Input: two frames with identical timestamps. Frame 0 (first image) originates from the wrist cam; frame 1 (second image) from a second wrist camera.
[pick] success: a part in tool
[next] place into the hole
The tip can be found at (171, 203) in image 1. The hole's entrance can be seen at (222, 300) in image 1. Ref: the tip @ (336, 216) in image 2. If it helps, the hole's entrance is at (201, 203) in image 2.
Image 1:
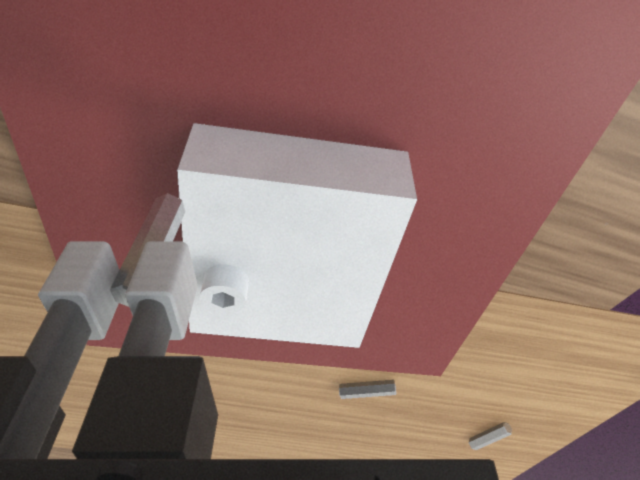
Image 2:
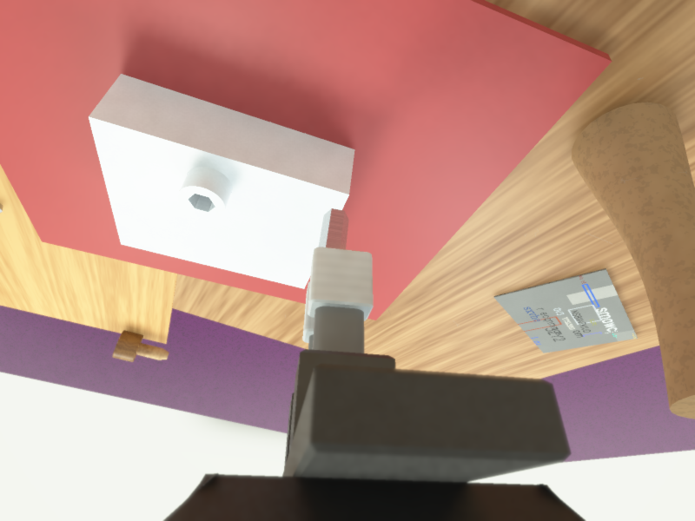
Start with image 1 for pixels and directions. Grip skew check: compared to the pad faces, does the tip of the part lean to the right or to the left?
right

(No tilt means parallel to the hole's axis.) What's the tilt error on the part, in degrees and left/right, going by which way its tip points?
5° right

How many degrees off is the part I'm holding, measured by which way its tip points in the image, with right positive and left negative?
5°

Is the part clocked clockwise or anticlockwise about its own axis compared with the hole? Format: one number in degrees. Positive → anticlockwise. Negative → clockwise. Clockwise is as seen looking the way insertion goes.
9

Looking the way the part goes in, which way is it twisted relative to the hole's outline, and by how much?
Counterclockwise, 9°

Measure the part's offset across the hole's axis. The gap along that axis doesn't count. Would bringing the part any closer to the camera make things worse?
Yes

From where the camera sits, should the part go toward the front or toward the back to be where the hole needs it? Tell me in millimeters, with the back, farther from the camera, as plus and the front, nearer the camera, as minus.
+38 mm

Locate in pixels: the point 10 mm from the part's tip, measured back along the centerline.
(158, 231)

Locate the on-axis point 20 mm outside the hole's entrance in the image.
(212, 355)

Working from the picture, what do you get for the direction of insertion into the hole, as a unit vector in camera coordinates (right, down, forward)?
[0.01, -0.72, 0.69]

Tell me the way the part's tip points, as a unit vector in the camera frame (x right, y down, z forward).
[0.10, -0.72, 0.69]

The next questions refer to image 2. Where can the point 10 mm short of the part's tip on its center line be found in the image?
(333, 240)

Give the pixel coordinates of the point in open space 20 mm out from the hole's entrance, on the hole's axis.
(180, 254)

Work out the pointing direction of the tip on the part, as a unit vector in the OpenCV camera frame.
[0.08, -0.76, 0.64]

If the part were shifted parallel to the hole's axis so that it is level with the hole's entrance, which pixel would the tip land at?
(336, 213)

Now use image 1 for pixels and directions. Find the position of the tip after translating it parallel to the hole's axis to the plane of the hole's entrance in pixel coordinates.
(172, 200)

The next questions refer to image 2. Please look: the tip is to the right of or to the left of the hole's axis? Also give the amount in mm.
right, 41 mm

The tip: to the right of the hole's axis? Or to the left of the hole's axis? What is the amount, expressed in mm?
right, 41 mm
